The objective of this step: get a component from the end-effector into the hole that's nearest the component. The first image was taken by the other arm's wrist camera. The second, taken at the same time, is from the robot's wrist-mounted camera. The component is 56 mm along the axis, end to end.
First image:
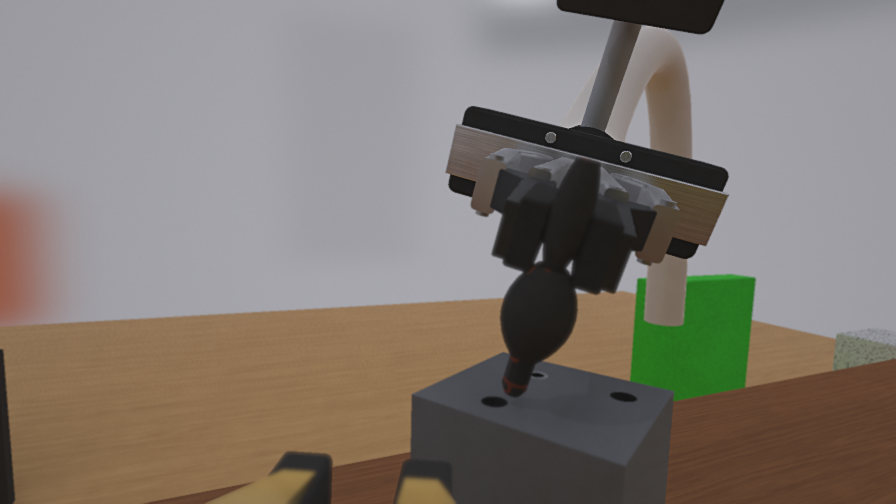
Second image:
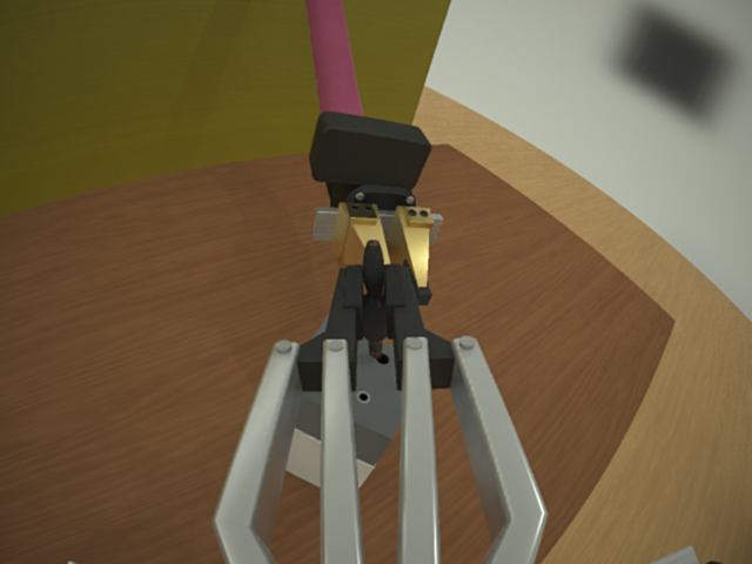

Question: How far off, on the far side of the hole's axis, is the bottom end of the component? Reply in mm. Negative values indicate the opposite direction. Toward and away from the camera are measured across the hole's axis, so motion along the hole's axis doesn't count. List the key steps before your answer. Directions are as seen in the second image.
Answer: The second image: leading end at [375, 355], hole at [382, 358]
The first image: leading end at [512, 391], hole at [494, 401]
Let g be the gap along the axis, d the offset away from the second image's camera, and s the offset to the right in the second image
s ≈ -3.6 mm
In the second image it looks 0.3 mm out along the axis: 0.63 g + 0.77 d + 0.01 s = 0.3
In the first image it looks 2.6 mm out along the axis: 0.92 g - 0.35 d + 0.18 s = 2.6
Solving: g = 2.8 mm, d = -1.9 mm
So: -1.9
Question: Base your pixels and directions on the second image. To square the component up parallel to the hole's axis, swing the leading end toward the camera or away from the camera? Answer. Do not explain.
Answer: away
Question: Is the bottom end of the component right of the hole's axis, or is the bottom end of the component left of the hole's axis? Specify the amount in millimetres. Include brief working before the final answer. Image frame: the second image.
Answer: Leading end at [375, 355], hole at [382, 358]
Gap along the axis ≈ 2.8 mm
Pushed straight in, it lands at [374, 358]
Its miss has a component of 7.9 px left
Scale that way ≈ 2.17 px/mm
Offset = 7.9 / 2.17 = 3.6 mm
So: left, 3.6 mm
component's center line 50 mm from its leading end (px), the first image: [578, 189]
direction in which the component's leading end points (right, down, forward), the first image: [-0.22, 0.92, 0.34]
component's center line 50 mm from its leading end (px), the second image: [373, 256]
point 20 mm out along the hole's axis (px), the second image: [394, 331]
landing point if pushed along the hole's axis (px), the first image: [511, 402]
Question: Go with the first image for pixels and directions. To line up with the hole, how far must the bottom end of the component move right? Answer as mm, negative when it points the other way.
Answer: -4.1
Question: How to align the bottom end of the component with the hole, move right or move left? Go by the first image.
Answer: left
